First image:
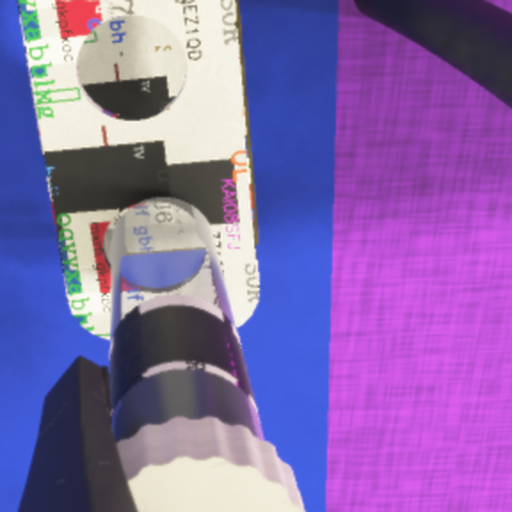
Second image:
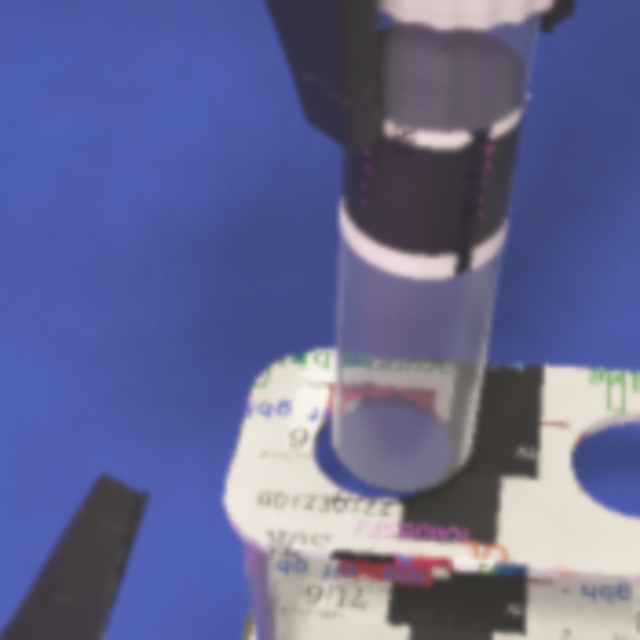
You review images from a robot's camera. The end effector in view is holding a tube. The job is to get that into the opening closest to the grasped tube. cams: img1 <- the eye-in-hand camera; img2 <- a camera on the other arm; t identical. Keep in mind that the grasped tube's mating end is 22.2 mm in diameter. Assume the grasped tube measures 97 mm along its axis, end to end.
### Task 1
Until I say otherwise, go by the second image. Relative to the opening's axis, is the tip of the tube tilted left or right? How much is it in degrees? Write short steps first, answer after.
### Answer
Tip at (401, 437)
50 mm back along its center line: (424, 209)
If it were straight, that would be at (396, 189)
The difference has a component of 27.3 px right
At about 7.48 px/mm, that's 27.3 / 7.48 = 3.6 mm
Its tail end leans asin(3.6 / 50) = 4° that way, so its tip points left
Answer: left, 4°
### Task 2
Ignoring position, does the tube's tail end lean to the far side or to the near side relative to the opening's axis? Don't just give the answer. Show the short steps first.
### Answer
If it were straight, the tube would be seen about 42° from end-on
It's seen about 38° from end-on
Its tail end leans 42 - 38 = 4° to the near side, so its tip points to the far side
Answer: near side
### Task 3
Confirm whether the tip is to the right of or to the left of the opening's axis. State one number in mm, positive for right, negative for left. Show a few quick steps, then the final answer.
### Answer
Tip at (401, 437), opening at (382, 445)
Gap along the axis ≈ 4.5 mm
Pushed straight in, it lands at (401, 456)
Its miss has a component of 18.8 px right
Scale that way ≈ 6.16 px/mm
Offset = 18.8 / 6.16 = 3.1 mm
Answer: 3.1
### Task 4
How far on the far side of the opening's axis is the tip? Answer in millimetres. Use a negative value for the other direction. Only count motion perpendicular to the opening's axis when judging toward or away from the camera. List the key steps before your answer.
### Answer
The second image: tip at (401, 437), opening at (382, 445)
The first image: tip at (162, 243), opening at (154, 248)
Let g be the gap along the axis, d the offset away from the second image's camera, and s the offset to the right in the second image
s ≈ 3.1 mm
In the second image it looks 1.0 mm out along the axis: 0.67 g + 0.74 d - 0.01 s = 1.0
In the first image it looks 1.7 mm across the axis (right is positive): -0.96 d - 0.29 s = 1.7
Solving: g = 4.5 mm, d = -2.7 mm
Answer: -2.7
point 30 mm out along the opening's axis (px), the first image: (150, 321)
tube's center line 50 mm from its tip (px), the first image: (175, 359)
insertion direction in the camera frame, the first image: [0.11, -0.38, 0.92]
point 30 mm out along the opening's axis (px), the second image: (377, 310)
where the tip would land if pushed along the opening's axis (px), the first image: (162, 233)
